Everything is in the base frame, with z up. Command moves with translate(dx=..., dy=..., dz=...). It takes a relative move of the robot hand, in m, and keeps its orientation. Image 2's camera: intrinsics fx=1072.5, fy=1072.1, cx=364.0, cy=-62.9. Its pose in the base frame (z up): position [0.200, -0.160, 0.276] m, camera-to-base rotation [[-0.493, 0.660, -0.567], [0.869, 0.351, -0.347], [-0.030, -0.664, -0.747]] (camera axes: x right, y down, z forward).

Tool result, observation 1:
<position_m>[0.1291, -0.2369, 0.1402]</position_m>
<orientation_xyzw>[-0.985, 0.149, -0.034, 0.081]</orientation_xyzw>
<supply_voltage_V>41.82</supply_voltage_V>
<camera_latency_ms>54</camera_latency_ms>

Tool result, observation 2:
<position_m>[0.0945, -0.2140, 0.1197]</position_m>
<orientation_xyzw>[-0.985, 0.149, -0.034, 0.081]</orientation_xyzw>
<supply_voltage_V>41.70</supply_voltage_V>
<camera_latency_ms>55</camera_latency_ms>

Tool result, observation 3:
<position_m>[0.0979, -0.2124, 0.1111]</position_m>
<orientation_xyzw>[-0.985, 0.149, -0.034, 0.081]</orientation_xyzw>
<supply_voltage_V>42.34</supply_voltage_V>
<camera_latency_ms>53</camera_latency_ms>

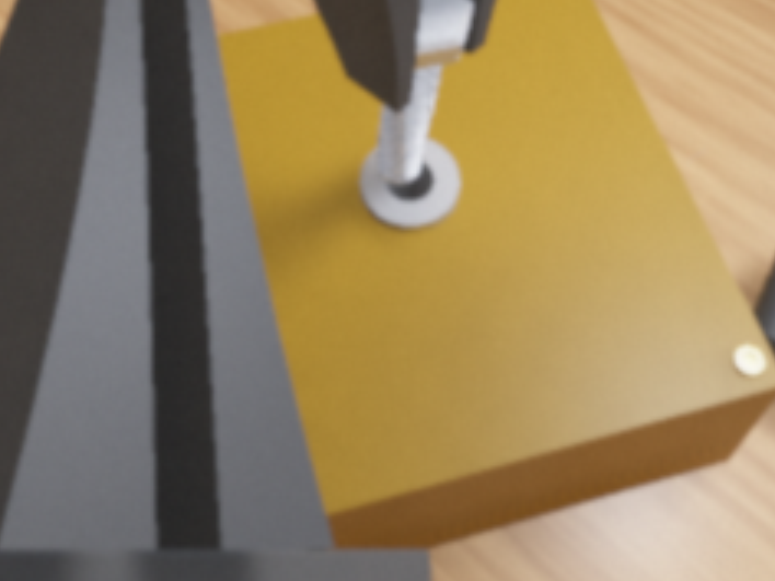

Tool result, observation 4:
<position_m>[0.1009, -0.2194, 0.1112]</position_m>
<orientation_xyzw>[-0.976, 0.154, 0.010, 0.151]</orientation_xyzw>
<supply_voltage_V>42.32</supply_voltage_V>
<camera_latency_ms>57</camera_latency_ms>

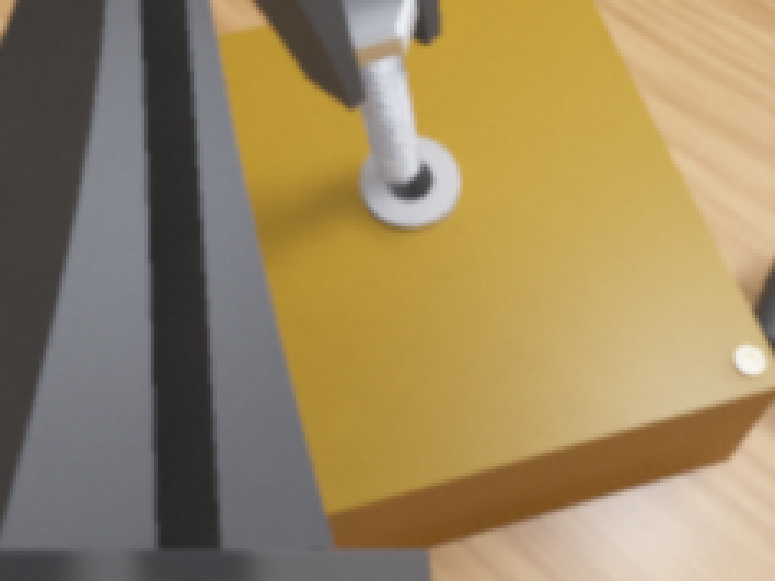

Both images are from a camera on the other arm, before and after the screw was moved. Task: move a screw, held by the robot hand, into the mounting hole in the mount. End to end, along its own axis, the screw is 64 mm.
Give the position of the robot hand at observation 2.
[0.0945, -0.2140, 0.1197]

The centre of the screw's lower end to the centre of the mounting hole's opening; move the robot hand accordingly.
translate(dx=0.0011, dy=0.0037, dz=-0.0020)
